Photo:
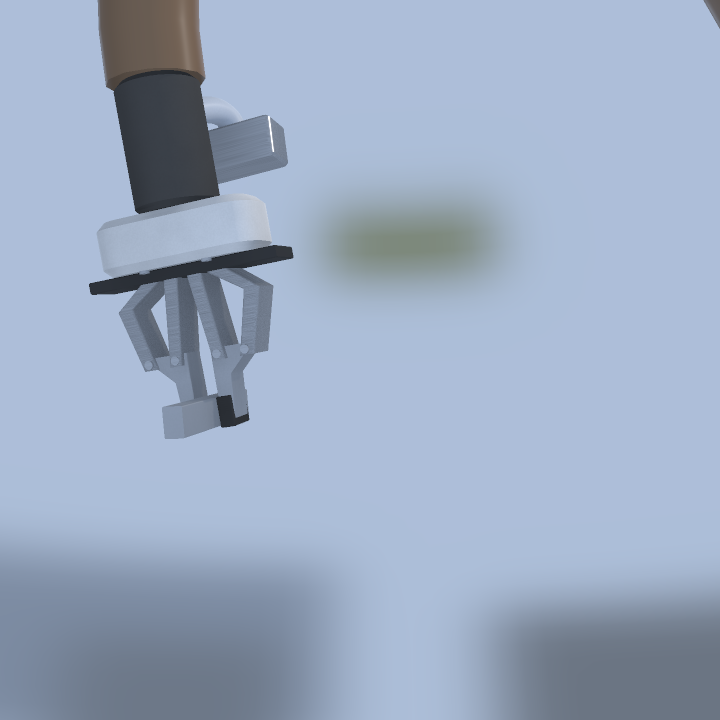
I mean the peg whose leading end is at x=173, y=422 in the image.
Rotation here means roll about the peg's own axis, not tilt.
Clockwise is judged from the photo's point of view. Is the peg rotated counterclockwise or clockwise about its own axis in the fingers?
clockwise
